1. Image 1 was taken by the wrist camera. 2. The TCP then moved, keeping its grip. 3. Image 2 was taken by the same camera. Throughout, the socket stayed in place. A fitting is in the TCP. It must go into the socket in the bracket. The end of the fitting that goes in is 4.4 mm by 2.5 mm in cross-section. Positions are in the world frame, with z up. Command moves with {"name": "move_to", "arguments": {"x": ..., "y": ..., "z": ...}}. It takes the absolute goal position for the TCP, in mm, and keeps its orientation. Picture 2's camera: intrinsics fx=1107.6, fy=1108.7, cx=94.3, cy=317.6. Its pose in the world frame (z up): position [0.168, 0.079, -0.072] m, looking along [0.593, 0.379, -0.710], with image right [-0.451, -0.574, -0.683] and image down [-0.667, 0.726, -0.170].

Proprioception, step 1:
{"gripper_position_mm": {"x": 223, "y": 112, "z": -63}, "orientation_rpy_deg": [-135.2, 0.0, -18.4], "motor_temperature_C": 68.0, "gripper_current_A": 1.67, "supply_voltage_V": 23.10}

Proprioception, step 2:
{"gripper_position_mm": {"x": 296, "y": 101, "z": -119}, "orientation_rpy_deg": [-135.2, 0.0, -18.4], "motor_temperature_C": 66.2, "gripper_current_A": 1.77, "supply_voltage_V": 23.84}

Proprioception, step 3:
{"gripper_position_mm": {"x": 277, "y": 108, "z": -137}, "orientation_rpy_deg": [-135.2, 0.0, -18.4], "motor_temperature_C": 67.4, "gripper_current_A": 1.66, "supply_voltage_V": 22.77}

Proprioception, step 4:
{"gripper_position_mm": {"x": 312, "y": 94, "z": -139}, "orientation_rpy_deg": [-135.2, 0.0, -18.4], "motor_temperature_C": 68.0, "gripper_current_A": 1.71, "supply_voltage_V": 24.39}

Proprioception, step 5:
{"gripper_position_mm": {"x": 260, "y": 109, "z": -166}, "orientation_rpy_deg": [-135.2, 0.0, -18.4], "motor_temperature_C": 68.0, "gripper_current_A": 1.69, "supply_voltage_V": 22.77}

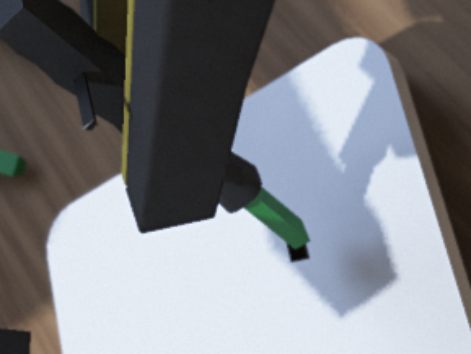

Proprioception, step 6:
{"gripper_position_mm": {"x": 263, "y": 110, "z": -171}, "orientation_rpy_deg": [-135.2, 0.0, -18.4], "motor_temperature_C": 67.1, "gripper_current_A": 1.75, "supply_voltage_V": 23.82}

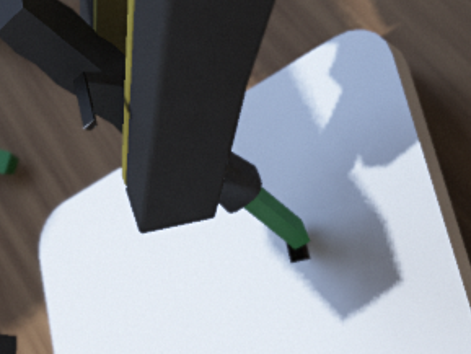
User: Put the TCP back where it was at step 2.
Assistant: {"name": "move_to", "arguments": {"x": 296, "y": 101, "z": -119}}

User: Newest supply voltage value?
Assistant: 23.82 V

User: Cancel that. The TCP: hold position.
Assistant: {"name": "move_to", "arguments": {"x": 263, "y": 110, "z": -171}}
